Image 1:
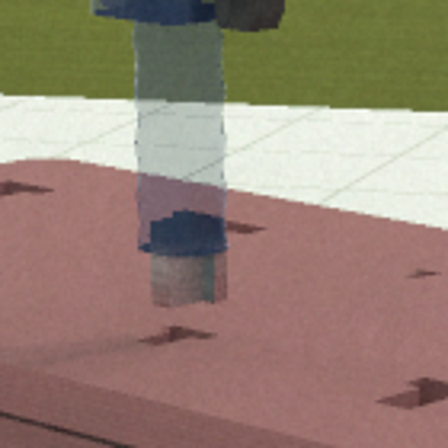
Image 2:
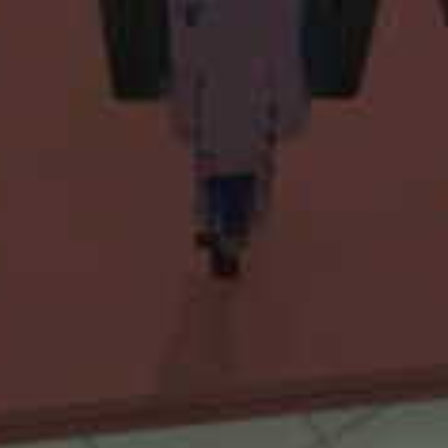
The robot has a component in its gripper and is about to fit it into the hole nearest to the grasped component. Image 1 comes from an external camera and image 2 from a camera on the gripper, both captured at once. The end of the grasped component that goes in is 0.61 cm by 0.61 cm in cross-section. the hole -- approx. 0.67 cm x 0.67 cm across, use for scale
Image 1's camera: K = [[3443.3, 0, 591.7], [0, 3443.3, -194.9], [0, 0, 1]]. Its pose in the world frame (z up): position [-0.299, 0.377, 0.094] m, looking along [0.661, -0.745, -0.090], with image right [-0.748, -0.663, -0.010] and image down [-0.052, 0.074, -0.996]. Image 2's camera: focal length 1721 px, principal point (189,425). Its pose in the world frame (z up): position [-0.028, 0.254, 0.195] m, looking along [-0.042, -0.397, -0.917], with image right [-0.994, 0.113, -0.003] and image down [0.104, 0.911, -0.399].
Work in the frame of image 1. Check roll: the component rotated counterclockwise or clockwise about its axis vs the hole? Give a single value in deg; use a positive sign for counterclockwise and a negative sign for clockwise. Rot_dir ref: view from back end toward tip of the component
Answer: -1.4
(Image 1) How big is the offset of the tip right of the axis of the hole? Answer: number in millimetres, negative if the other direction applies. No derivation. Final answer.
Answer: 1.2
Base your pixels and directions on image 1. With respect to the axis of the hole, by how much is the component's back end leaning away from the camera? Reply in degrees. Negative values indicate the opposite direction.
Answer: 0.0
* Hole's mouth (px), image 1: (172,336)
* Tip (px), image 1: (184,301)
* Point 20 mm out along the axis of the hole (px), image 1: (168,139)
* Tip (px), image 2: (231,233)
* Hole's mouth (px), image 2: (224,254)
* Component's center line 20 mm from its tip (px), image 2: (234,141)
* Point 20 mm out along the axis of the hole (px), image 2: (226,166)
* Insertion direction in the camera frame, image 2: [0.00, 0.40, 0.92]
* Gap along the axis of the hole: 3.6 mm
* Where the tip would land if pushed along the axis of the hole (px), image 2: (230,247)
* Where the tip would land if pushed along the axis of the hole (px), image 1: (184,336)
